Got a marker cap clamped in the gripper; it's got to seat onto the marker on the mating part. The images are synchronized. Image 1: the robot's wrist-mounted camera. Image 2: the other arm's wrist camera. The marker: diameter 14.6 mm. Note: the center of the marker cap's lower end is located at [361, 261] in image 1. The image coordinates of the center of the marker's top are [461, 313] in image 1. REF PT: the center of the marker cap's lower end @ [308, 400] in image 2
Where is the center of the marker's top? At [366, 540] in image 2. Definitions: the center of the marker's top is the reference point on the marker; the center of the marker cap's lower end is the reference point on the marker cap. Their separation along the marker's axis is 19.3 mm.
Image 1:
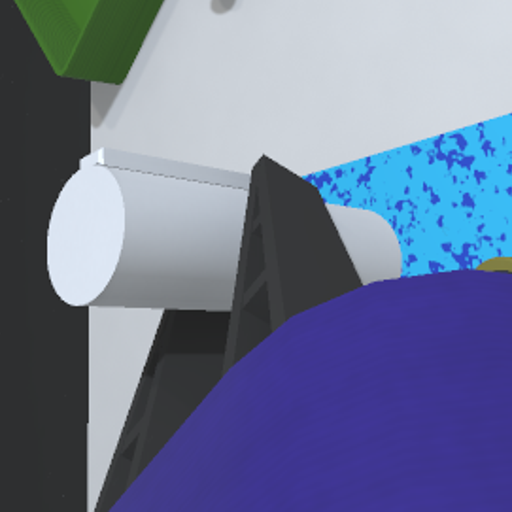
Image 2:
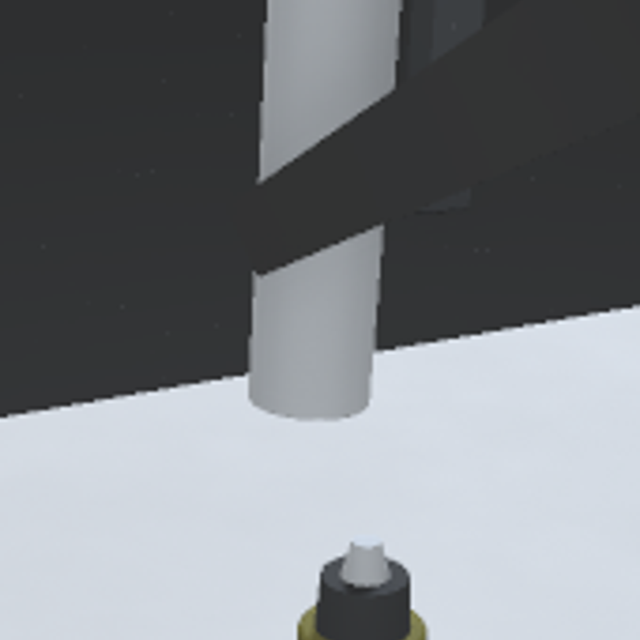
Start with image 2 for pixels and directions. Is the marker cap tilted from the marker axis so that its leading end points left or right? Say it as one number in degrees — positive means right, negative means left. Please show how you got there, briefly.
Leading end at [308, 400]
50 mm back along its center line: [331, 39]
If it were straight, that would be at [320, 44]
The difference has a component of 11.0 px right
At about 7.62 px/mm, that's 11.0 / 7.62 = 1.4 mm
Its back end leans asin(1.4 / 50) = 2° that way, so its leading end points left
=> -2

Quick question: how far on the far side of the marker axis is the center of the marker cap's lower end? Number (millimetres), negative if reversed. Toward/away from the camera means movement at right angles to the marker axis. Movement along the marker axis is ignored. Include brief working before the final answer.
Image 2: leading end at [308, 400], marker at [366, 540]
Image 1: leading end at [361, 261], marker at [461, 313]
Let g be the gap along the axis, d the offset away from image 2's camera, and s the offset to the right in image 2
s ≈ -9.2 mm
In image 2 it looks 19.6 mm out along the axis: 0.89 g + 0.45 d + 0.01 s = 19.6
In image 1 it looks -9.3 mm across the axis (down is positive): -0.88 d + 0.48 s = -9.3
Solving: g = 19.3 mm, d = 5.6 mm
=> 5.6

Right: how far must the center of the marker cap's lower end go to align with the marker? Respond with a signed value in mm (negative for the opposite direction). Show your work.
Leading end at [308, 400], marker at [366, 540]
Gap along the axis ≈ 19.3 mm
Pushed straight on, it lands at [305, 521]
Its miss has a component of 62.4 px left
Scale that way ≈ 6.78 px/mm
Offset = 62.4 / 6.78 = 9.2 mm
=> 9.2

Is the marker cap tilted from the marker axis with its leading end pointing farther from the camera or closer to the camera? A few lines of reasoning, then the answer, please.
If it were straight, the marker cap would be seen about 67° from end-on
It's seen about 72° from end-on
Its back end leans 72 - 67 = 5° farther from the camera, so its leading end points closer to the camera
=> closer
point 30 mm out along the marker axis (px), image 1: [348, 320]
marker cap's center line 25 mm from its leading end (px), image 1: [260, 251]
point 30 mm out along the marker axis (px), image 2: [376, 346]
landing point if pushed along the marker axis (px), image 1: [429, 261]

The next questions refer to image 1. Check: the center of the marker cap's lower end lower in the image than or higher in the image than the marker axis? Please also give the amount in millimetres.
9.0 mm higher

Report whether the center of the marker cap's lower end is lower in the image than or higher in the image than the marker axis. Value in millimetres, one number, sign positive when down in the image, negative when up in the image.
-9.0

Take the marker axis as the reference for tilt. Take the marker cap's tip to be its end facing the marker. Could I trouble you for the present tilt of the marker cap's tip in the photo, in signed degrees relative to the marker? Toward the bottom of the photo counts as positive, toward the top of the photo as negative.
+3°

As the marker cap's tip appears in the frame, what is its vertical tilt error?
Tip tilted down
